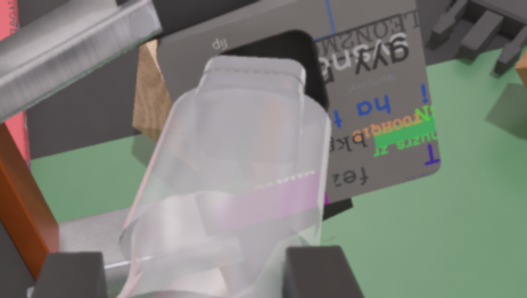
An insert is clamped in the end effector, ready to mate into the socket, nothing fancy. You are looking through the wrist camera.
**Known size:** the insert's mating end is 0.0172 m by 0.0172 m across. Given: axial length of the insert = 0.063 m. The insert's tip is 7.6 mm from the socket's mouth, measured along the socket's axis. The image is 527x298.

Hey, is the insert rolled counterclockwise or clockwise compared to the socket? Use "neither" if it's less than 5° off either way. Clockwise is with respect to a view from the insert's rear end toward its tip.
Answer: Clockwise

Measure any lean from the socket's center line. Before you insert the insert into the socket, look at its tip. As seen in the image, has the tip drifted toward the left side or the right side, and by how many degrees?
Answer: The right side, 11 degrees

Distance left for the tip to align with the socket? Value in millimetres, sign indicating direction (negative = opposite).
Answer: -3

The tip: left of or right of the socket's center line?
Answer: Left

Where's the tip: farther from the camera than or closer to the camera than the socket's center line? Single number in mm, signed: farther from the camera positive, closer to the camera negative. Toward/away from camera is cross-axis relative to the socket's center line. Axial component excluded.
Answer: -2

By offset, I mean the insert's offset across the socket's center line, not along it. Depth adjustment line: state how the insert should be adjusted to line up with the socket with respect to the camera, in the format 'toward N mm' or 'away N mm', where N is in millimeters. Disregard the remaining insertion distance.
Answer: away 2 mm

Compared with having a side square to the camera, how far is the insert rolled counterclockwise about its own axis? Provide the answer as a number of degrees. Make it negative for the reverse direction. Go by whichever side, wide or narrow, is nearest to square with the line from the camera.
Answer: 11
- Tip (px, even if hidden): (254, 100)
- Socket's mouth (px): (271, 88)
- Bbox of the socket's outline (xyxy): [209, 27, 330, 143]
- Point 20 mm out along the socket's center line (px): (282, 139)
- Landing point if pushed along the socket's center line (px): (251, 82)
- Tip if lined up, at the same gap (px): (275, 106)
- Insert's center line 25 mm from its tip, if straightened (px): (266, 173)
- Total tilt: 11°
